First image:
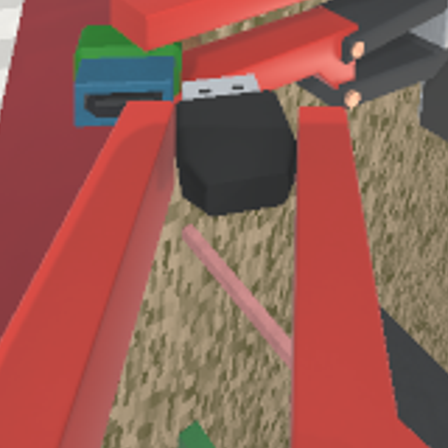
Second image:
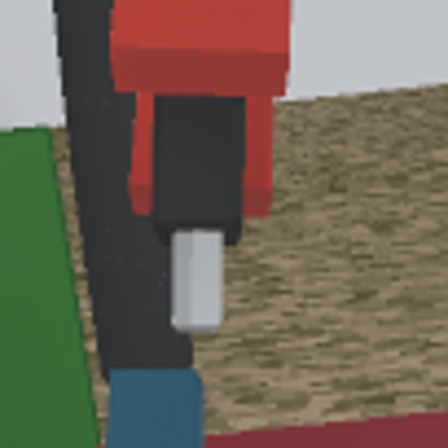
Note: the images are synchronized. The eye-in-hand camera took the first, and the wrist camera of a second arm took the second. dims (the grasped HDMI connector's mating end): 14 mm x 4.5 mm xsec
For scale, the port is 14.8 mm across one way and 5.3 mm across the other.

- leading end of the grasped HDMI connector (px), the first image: [217, 87]
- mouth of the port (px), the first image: [124, 104]
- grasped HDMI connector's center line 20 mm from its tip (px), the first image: [236, 152]
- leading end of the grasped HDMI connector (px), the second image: [197, 329]
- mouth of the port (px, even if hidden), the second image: [160, 376]
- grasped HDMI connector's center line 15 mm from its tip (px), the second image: [199, 177]
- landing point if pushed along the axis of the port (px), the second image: [196, 361]
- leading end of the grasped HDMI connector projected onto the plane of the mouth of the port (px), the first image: [217, 79]

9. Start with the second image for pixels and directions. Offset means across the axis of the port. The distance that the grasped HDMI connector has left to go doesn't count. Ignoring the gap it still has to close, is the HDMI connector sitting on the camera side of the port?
Yes

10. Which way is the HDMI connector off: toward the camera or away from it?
Toward the camera, 18 mm.

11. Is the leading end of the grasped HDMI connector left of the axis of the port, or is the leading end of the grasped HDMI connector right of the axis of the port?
right

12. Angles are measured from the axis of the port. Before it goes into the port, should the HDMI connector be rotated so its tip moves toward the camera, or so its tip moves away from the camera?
It should be rotated so its tip moves toward the camera.
